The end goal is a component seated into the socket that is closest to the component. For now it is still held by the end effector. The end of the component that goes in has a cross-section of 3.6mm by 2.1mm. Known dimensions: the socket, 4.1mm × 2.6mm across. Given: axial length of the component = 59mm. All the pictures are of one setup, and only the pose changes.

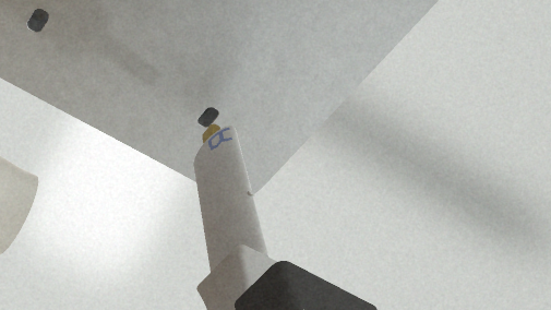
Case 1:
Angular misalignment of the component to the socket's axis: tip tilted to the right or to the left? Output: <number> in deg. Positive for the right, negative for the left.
0
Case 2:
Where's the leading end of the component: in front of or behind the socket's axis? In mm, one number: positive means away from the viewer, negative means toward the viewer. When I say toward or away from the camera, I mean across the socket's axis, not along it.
0.0
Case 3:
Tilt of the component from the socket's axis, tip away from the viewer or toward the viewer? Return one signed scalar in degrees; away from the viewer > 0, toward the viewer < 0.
0
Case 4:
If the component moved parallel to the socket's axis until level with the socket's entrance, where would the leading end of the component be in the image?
(208, 117)

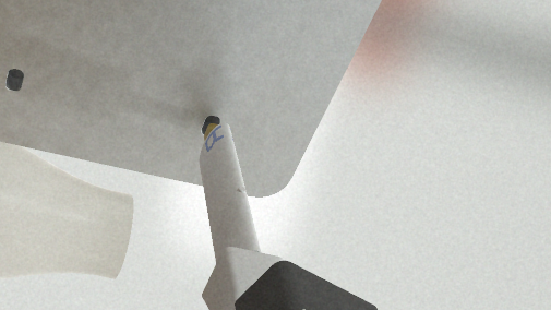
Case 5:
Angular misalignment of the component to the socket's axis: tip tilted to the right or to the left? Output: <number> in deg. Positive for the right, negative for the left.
0
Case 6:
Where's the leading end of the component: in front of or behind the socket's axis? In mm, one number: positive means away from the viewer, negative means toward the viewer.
0.1
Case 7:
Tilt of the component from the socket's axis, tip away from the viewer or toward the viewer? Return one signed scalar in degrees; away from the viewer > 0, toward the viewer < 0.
0
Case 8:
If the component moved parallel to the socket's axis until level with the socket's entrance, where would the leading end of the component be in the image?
(210, 126)

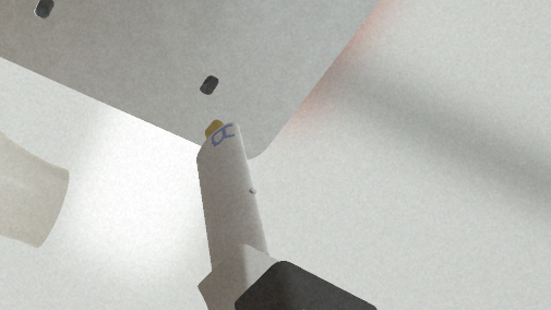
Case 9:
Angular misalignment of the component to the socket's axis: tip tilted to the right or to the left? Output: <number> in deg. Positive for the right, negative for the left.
1
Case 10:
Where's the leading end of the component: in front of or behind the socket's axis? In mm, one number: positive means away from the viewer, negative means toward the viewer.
-1.2
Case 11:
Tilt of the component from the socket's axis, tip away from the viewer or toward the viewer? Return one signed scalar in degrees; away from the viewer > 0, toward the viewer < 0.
-1
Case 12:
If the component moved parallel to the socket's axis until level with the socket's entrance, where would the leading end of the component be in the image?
(204, 81)

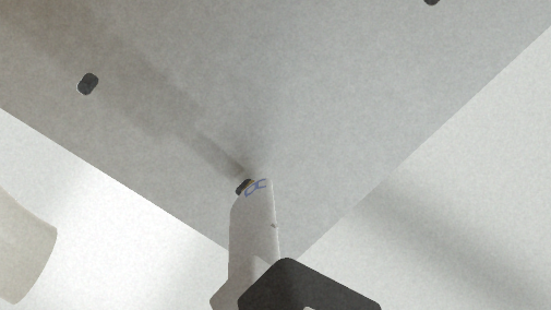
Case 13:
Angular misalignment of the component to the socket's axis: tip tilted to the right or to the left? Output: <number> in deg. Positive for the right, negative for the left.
4
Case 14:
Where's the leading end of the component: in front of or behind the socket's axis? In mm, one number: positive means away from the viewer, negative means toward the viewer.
-0.6
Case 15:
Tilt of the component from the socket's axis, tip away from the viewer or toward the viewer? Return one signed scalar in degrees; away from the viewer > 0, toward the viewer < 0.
10
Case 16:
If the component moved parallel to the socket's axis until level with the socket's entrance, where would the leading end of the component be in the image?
(249, 184)

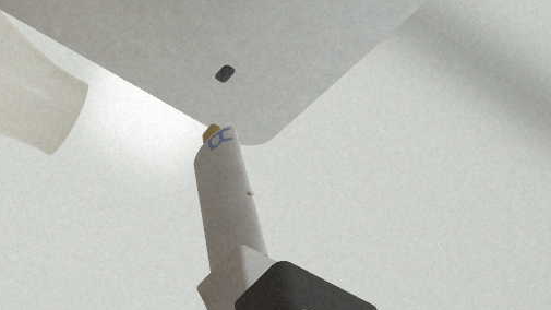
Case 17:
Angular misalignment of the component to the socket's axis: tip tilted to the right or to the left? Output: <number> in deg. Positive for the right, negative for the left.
-7
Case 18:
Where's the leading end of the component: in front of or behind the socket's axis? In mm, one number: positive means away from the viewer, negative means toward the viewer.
-1.7
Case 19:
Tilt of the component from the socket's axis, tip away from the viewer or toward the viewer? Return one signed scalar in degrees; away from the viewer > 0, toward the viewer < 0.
8
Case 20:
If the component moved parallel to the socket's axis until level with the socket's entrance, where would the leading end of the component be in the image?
(211, 67)

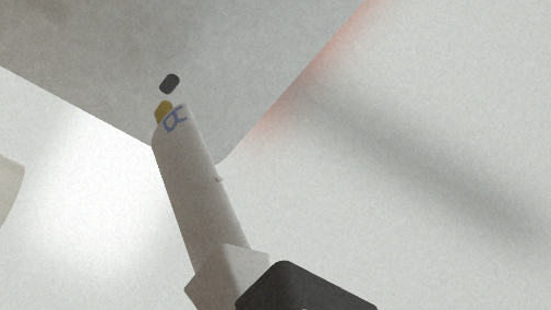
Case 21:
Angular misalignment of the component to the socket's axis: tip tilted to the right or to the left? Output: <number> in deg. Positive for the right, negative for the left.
-10
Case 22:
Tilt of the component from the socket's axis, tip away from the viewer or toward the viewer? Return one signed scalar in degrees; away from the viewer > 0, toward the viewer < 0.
-8
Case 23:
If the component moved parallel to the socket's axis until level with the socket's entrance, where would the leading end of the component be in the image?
(159, 85)

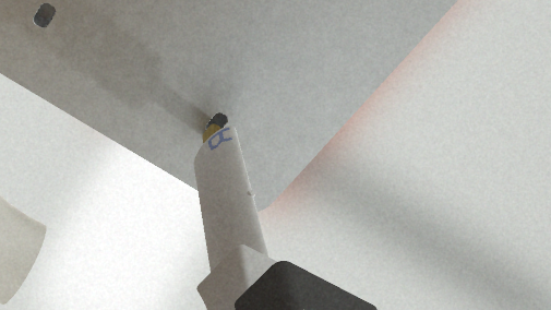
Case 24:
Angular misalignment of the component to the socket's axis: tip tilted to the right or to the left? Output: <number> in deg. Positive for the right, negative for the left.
0
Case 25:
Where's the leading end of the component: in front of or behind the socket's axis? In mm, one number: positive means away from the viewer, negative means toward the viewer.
1.1
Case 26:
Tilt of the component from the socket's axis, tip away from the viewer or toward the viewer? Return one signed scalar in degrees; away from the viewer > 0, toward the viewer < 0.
-6
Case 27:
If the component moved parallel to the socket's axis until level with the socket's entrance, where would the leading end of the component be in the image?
(210, 130)

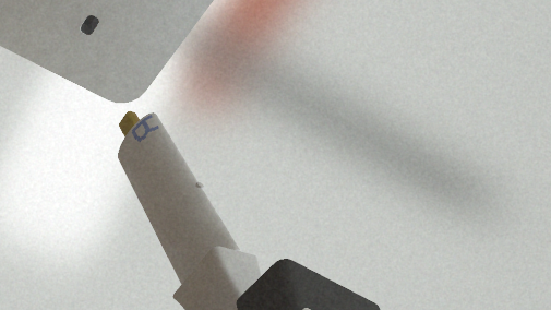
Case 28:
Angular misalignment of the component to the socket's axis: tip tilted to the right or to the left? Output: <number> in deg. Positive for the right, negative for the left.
-13
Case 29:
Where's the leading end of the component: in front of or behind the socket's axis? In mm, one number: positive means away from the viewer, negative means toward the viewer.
4.1
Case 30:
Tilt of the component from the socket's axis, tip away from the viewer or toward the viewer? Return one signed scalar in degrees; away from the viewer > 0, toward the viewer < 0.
-6
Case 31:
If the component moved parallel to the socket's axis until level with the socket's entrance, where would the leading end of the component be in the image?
(114, 40)
